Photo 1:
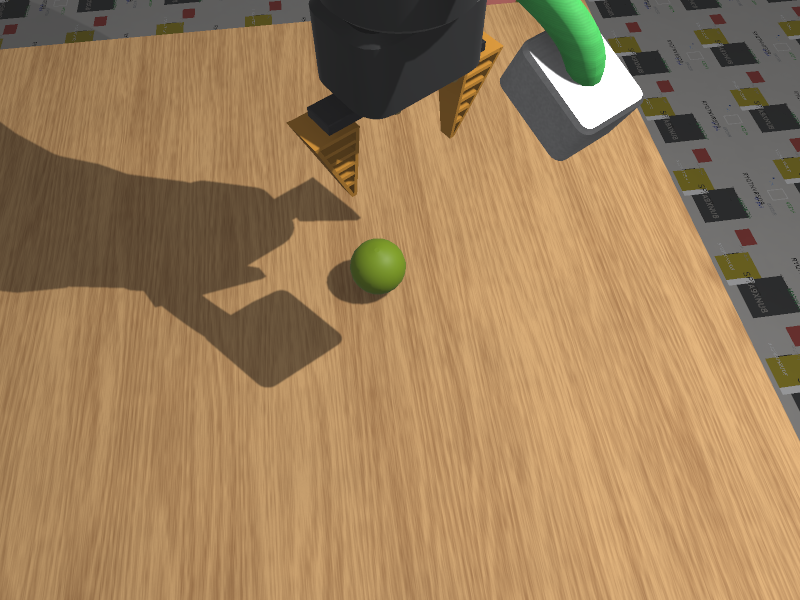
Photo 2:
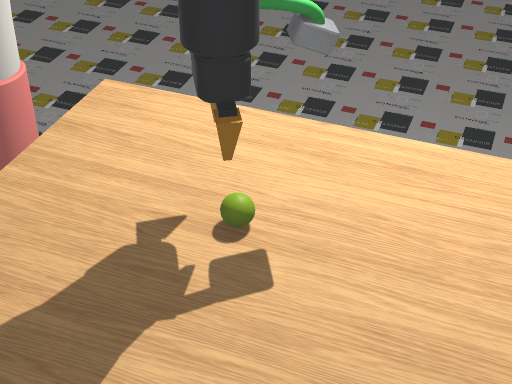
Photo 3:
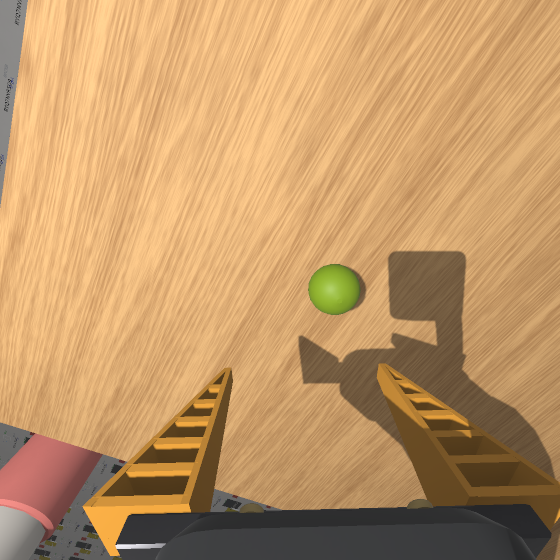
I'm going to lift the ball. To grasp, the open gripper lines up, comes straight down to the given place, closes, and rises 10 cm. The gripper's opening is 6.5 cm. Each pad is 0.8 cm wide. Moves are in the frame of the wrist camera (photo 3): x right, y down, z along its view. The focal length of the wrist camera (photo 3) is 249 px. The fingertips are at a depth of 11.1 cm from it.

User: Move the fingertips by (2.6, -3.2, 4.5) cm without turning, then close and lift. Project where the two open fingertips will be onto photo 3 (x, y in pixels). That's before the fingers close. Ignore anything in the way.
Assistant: (287, 295) and (391, 292)

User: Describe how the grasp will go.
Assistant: It slips out of the fingers as they lift.

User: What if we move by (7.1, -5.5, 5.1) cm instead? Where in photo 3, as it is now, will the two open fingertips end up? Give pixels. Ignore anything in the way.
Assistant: (356, 260) and (455, 257)

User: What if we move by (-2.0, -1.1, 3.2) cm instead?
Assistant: (208, 333) and (321, 330)
